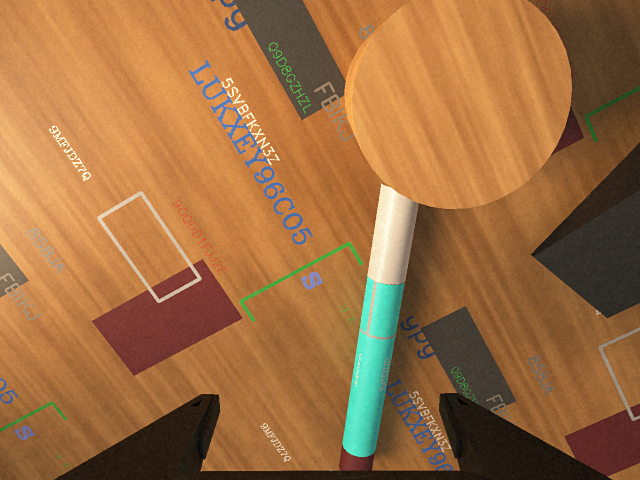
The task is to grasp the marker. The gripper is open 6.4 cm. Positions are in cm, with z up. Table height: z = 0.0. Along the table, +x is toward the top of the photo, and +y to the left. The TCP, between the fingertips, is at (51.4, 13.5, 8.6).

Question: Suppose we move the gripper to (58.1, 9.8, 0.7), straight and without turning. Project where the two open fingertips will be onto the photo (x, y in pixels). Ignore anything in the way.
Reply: (340, 140) and (502, 138)

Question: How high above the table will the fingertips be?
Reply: 0.7 cm

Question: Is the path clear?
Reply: No.

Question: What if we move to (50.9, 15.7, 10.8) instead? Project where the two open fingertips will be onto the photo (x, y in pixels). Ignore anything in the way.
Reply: (118, 471) and (369, 470)

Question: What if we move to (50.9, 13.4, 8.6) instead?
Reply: (224, 417) and (441, 416)
